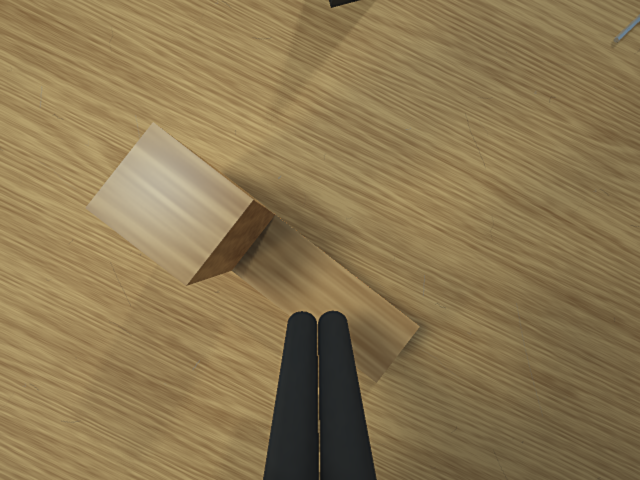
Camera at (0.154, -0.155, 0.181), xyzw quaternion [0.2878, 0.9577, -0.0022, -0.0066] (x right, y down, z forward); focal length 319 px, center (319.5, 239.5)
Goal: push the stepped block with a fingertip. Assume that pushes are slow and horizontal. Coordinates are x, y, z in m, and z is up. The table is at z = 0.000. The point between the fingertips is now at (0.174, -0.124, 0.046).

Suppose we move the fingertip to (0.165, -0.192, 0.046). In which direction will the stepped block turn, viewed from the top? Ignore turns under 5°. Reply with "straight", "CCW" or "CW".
CCW

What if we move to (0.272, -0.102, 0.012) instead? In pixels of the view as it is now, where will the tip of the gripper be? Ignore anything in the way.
(183, 450)

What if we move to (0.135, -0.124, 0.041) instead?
(390, 278)

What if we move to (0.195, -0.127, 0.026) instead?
(275, 337)

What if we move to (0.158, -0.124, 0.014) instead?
(342, 296)

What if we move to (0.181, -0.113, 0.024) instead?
(316, 345)

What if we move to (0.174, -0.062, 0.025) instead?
(386, 423)
